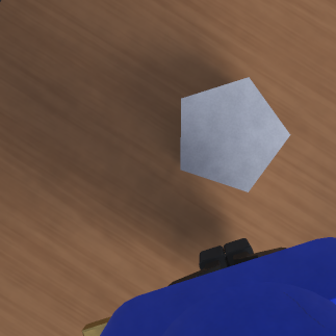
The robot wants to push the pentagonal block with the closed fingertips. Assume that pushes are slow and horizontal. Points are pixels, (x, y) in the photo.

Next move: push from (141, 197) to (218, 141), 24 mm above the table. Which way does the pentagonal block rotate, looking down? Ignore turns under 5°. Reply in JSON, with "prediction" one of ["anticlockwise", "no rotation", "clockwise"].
{"prediction": "no rotation"}
